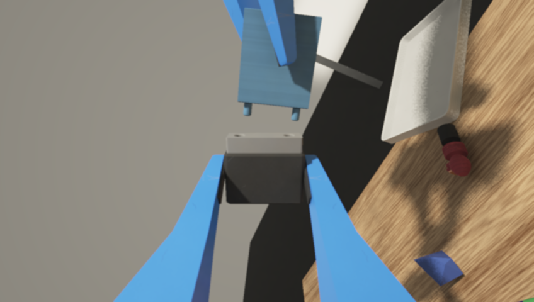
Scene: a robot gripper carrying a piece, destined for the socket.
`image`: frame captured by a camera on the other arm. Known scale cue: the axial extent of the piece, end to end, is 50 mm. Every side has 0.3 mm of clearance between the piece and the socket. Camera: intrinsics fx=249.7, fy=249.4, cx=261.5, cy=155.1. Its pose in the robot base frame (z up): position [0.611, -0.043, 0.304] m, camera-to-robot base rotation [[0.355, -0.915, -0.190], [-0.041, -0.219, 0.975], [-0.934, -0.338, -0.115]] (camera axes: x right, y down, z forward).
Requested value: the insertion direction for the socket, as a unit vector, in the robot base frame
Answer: [-0.93, 0.07, -0.36]
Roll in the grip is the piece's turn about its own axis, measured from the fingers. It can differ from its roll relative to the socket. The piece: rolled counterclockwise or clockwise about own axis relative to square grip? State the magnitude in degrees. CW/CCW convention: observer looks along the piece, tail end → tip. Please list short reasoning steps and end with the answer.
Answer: Across its tip, its midline runs from (243, 115) to (298, 120)
Square in the fingers, that would run from (245, 117) to (294, 118)
So it's rolled about 27° clockwise
So: 27° clockwise
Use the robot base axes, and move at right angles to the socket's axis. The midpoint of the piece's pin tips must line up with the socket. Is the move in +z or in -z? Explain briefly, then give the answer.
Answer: Move right ≈ -3.5 mm, along [0.36, -0.06, -0.93]
Move away from the camera ≈ -6.8 mm, along [0.08, 1.00, -0.04]
z: -3.5 × -0.93 + -6.8 × -0.04 = 3.5 mm
So: +z
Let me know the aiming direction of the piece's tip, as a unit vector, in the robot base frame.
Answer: [-0.96, 0.07, -0.26]
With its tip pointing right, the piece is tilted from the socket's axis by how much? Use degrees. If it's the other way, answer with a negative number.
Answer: -6
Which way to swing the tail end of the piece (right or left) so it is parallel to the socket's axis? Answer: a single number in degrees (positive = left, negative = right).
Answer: 6
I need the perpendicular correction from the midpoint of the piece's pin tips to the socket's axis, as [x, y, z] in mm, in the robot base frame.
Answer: [-1.8, -6.6, 3.5]
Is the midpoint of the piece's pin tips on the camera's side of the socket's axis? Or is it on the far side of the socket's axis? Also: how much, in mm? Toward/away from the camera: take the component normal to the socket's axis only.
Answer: Hard to tell from this view: somewhere between 1.0 mm to the far side and 12.0 mm to the far side. I'd look again from closer, or from another side.
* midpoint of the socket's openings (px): (264, 135)
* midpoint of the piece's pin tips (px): (271, 118)
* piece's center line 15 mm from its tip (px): (274, 89)
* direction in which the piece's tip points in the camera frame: [-0.10, 0.95, 0.29]
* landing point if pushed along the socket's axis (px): (271, 132)
